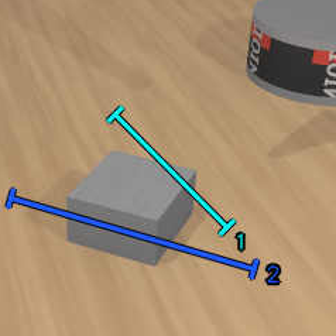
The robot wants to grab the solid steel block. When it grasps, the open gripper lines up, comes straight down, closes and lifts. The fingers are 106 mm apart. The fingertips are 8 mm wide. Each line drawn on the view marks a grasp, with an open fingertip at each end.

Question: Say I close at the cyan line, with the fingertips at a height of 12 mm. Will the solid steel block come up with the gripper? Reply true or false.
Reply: false
